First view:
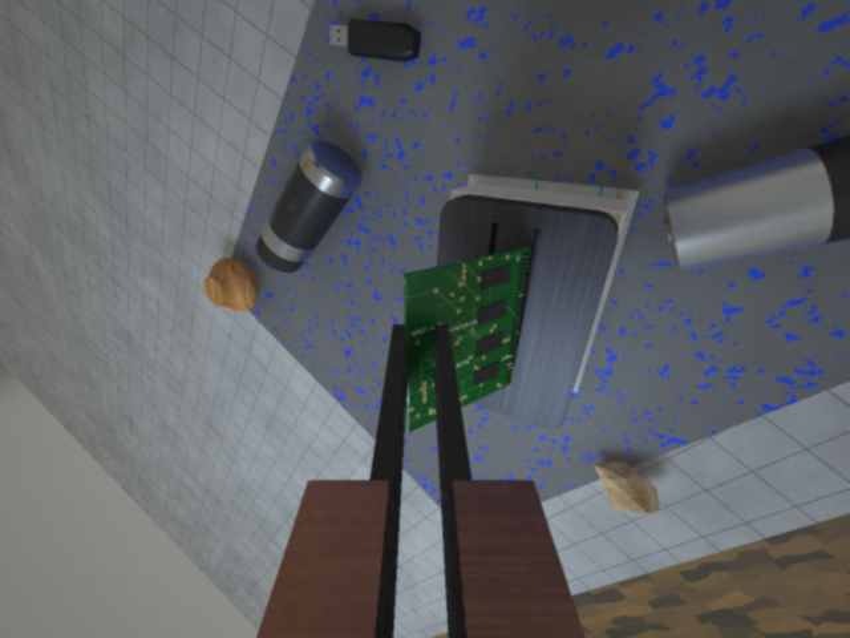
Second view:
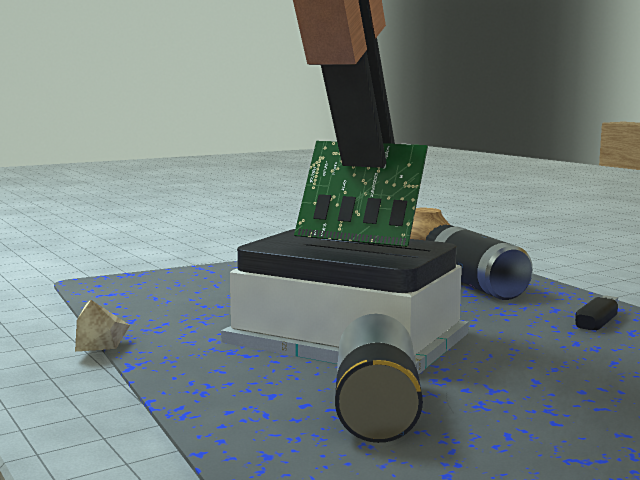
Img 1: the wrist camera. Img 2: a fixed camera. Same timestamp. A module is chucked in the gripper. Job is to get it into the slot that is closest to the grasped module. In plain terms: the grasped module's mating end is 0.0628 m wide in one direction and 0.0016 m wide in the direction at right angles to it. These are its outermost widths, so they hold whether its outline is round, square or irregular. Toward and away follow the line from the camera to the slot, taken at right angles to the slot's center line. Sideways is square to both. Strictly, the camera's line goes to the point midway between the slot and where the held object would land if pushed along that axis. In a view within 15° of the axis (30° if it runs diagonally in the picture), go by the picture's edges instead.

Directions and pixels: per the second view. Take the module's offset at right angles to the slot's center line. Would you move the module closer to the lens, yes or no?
Yes

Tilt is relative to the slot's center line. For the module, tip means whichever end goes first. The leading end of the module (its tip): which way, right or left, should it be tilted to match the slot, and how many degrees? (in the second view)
Right, 11°

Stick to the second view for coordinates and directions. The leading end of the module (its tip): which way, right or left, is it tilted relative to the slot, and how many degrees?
Left, 11°

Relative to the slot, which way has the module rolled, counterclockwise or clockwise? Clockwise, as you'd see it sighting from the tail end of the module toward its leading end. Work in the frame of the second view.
Counterclockwise

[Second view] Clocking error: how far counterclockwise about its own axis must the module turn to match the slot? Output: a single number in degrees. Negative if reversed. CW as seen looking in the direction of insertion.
-3

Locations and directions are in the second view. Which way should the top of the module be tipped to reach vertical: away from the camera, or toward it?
toward

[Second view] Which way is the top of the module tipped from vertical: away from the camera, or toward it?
away

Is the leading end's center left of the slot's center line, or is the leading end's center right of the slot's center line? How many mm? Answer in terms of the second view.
Left, 5 mm
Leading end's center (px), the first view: [518, 321]
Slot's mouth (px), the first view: [523, 305]
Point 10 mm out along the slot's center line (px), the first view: [517, 314]
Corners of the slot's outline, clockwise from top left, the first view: [535, 231], [540, 232], [513, 366], [509, 365]
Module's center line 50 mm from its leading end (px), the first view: [417, 357]
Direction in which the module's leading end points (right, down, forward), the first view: [0.83, -0.25, 0.50]
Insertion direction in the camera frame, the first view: [0.46, -0.39, 0.80]
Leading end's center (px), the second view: [349, 241]
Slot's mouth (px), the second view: [359, 250]
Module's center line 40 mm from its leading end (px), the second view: [365, 168]
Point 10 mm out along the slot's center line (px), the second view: [359, 231]
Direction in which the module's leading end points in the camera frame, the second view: [-0.21, 0.94, -0.26]
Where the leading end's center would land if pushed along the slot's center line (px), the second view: [349, 249]
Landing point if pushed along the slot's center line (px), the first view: [520, 317]
